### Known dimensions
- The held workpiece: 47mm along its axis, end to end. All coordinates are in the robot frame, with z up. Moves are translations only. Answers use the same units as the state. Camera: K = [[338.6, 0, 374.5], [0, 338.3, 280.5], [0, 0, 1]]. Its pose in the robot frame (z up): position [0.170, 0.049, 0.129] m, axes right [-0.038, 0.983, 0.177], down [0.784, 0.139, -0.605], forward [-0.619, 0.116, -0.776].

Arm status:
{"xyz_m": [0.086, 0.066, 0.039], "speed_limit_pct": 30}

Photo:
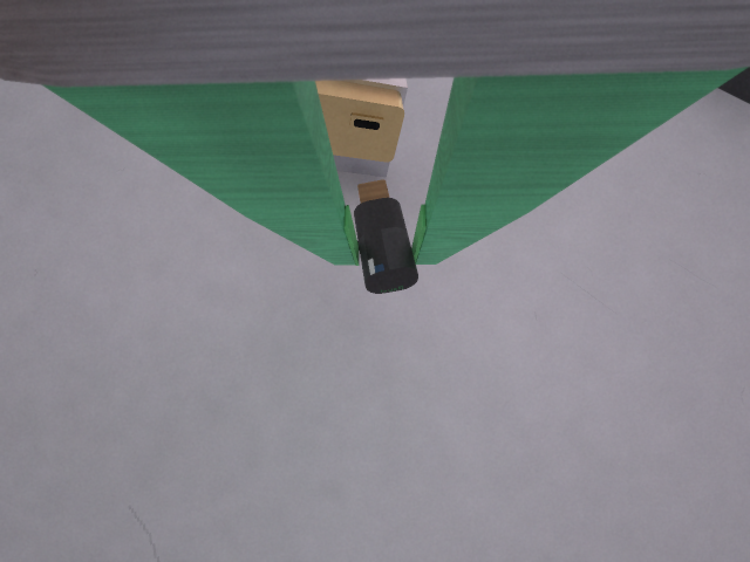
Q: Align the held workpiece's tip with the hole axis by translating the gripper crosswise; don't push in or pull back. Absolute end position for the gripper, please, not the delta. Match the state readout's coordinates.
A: [0.086, 0.066, 0.036]
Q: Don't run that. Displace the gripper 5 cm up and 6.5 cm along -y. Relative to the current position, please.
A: [0.000, -0.065, 0.050]
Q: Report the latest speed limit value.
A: 30%
